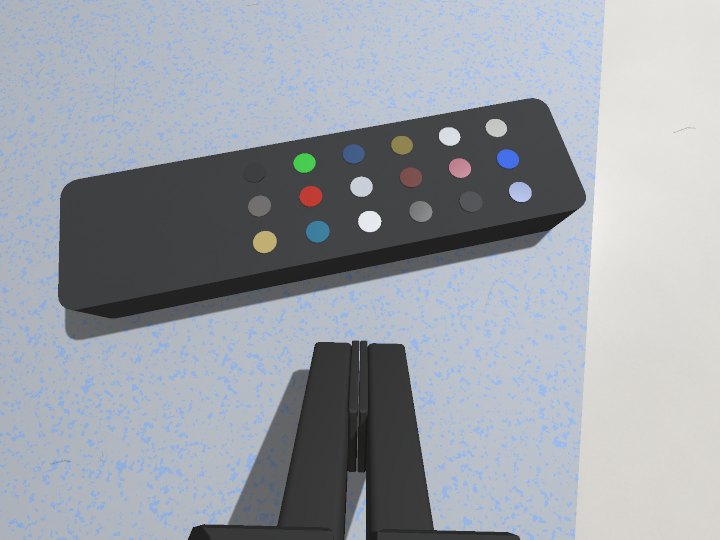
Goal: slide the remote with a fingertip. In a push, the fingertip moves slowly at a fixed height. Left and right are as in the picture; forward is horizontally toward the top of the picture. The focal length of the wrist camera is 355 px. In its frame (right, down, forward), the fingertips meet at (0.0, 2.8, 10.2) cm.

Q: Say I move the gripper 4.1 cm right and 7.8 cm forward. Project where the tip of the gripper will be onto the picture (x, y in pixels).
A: (476, 136)

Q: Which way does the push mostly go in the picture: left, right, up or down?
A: up

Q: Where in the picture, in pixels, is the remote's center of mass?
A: (326, 206)

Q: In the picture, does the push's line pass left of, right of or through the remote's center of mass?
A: Right of it

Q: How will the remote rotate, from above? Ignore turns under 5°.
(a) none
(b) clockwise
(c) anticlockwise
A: c

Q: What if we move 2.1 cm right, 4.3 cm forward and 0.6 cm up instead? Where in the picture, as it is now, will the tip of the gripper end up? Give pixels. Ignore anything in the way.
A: (429, 219)

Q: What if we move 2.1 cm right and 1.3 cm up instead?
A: (444, 367)
